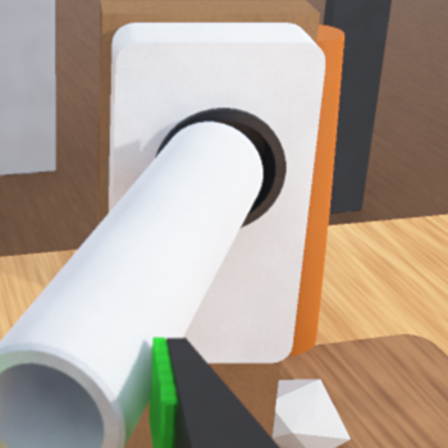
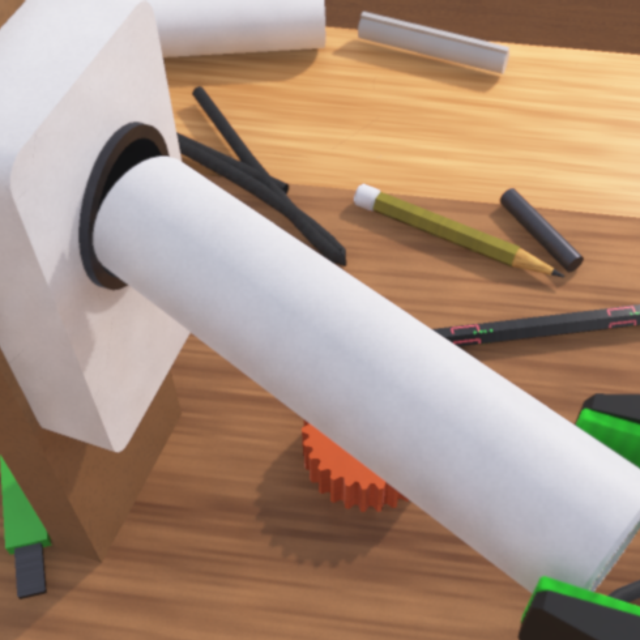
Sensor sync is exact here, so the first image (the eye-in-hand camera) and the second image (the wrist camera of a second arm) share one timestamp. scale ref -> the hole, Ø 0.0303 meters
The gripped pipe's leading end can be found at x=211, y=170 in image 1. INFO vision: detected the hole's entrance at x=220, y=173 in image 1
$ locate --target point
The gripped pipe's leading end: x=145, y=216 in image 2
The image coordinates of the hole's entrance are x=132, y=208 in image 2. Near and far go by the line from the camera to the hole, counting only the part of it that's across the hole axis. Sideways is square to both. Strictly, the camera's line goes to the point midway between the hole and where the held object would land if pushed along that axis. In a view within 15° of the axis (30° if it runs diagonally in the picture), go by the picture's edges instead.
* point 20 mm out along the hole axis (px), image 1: x=232, y=203
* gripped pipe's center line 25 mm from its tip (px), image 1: x=187, y=206
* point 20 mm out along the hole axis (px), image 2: x=218, y=232
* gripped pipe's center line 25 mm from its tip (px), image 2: x=229, y=276
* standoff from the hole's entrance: 5.1 mm
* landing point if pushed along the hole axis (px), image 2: x=123, y=210
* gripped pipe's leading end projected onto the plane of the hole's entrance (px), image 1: x=208, y=163

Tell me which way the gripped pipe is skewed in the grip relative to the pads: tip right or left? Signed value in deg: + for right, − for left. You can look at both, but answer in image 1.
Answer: 22

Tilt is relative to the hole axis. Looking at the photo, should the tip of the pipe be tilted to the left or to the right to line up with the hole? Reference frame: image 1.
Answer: To the left.

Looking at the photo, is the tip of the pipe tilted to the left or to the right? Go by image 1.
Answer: To the right.

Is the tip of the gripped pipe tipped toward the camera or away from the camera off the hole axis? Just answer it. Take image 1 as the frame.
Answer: away

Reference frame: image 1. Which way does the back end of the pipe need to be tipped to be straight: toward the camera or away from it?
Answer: The back end needs to be tipped away from the camera.

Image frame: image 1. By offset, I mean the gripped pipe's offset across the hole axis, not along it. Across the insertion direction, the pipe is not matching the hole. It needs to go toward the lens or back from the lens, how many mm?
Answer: Back from the lens, 3.9 mm.

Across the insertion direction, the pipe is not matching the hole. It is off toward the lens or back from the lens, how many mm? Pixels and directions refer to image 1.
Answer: Toward the lens, 3.9 mm.
